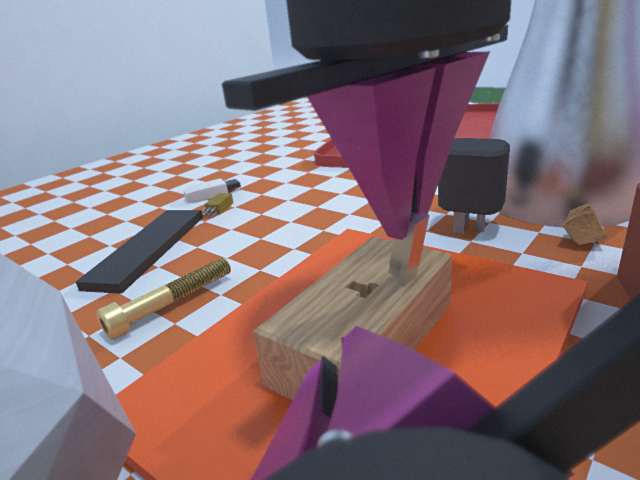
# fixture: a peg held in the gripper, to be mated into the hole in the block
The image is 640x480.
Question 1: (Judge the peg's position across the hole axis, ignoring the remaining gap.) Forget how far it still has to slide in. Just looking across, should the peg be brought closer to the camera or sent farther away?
closer

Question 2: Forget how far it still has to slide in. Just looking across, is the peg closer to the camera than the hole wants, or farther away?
farther away
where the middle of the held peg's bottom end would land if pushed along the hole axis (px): (400, 278)
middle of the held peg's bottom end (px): (400, 276)

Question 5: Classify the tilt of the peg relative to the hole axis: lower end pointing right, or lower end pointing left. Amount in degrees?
9 degrees left

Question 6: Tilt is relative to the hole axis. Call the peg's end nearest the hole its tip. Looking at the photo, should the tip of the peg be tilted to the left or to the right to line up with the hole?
To the right.
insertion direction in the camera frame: [0.10, 0.89, 0.45]
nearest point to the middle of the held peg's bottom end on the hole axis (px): (360, 284)
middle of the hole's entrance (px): (360, 287)
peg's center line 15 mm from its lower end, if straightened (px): (399, 240)

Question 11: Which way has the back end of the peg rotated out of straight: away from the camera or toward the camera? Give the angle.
Toward the camera, 8°

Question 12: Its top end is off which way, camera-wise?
Toward the camera.
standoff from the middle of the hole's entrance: 1.1 mm
